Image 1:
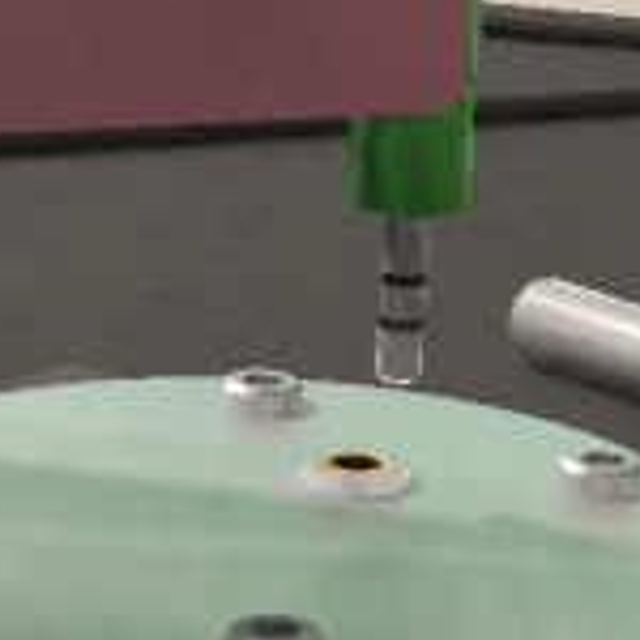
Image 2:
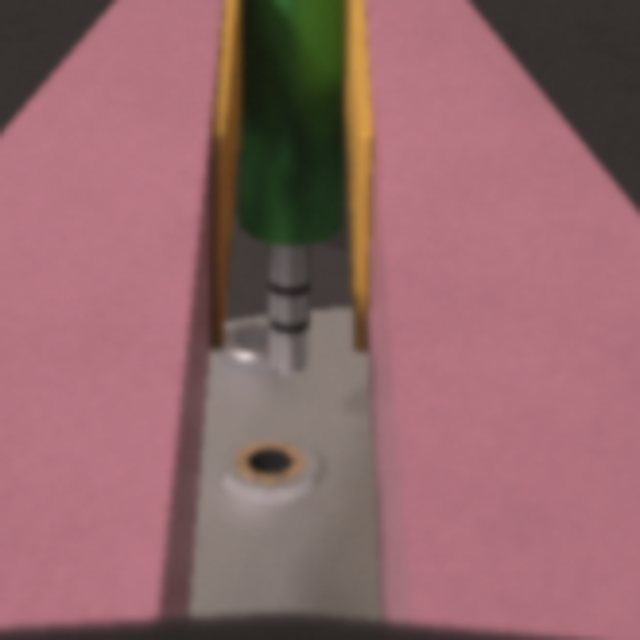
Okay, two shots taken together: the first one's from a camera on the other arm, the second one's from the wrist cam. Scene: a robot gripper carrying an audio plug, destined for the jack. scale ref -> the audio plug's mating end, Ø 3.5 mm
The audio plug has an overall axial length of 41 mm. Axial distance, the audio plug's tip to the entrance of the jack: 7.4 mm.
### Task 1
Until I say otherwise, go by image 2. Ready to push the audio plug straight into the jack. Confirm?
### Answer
No. Move the audio plug 1.5 mm to the left and 2.8 mm nearer to the camera. Then push it straight in.
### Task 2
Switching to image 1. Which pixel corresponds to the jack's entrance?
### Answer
(355,463)
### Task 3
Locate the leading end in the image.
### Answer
(397,379)
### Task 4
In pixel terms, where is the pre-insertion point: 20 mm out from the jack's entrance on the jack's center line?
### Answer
(369,213)
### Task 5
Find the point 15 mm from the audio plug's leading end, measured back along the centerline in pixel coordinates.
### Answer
(408,188)
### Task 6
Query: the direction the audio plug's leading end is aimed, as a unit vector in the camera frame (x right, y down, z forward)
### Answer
[-0.05, 0.95, 0.30]
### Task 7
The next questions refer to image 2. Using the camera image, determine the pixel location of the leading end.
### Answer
(288,367)
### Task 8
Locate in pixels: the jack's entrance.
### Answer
(269,461)
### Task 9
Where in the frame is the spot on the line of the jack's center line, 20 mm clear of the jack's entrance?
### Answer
(272,251)
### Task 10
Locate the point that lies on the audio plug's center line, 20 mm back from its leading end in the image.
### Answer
(291,156)
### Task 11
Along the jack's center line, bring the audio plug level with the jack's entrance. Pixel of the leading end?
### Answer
(287,443)
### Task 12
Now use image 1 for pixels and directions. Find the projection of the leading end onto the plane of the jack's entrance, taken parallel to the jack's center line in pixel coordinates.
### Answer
(392,471)
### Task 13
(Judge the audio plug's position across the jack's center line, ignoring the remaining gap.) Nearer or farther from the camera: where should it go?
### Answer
farther
